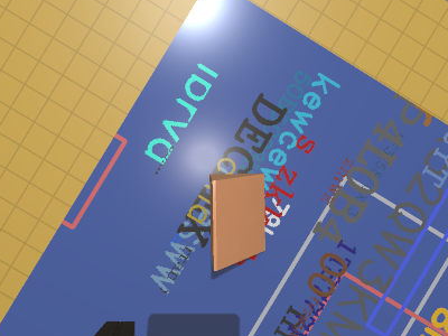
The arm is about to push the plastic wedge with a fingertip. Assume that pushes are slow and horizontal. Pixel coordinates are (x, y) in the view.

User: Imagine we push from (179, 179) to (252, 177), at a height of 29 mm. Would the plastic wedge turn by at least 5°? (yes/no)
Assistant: yes

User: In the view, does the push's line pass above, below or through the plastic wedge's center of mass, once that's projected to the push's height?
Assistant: Above it

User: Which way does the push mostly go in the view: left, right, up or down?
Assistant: right
